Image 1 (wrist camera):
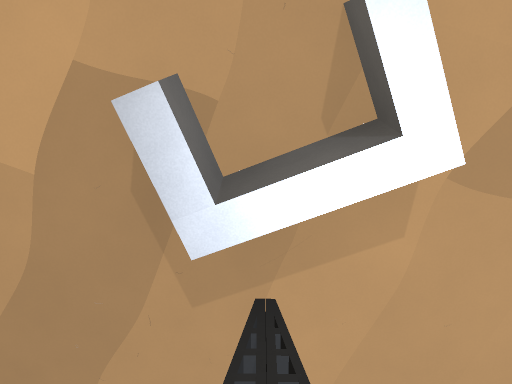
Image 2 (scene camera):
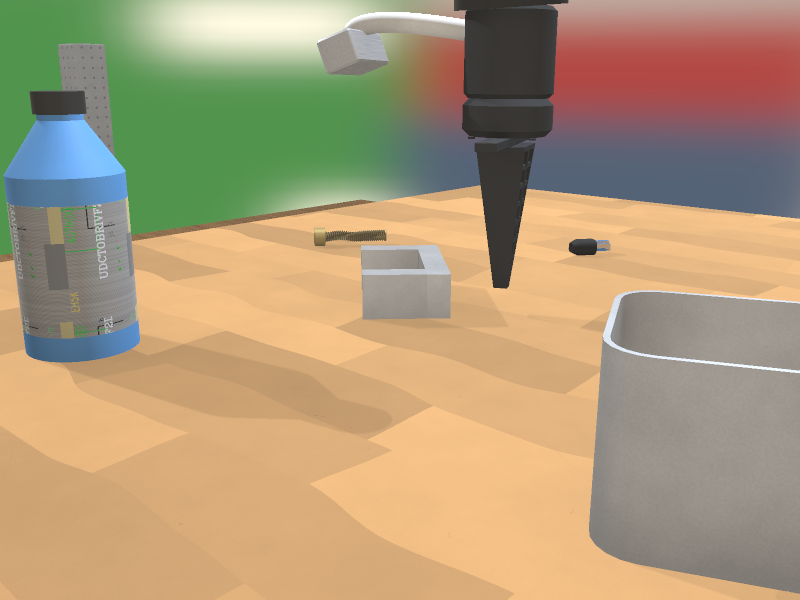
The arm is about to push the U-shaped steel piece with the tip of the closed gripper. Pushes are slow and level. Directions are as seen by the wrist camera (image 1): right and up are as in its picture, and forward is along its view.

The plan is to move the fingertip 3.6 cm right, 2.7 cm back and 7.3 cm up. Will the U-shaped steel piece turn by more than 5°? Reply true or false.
true
